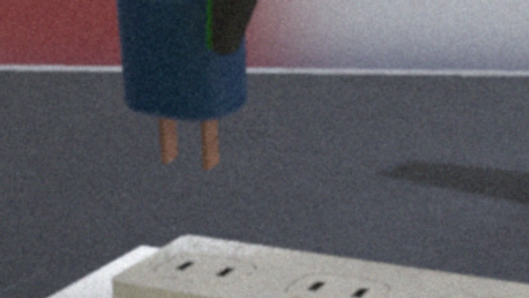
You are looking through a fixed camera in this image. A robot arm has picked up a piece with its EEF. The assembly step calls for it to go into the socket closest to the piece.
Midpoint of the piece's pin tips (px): [190, 163]
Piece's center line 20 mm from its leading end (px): [186, 91]
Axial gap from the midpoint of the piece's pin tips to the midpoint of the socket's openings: 29.9 mm
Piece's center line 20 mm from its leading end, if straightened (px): [187, 89]
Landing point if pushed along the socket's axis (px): [193, 268]
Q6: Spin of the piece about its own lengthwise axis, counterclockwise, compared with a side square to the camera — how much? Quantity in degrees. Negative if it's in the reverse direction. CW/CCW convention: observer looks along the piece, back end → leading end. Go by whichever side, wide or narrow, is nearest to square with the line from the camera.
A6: -30
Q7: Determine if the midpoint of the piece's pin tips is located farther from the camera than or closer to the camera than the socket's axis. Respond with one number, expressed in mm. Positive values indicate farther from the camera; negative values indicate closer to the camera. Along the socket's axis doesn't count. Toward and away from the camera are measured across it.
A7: +0.8
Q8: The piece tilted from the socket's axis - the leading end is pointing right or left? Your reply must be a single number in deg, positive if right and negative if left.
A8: +1
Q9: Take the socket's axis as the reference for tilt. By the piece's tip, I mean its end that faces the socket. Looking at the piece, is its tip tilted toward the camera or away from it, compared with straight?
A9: away
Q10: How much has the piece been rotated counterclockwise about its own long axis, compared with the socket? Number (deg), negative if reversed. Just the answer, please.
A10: -1
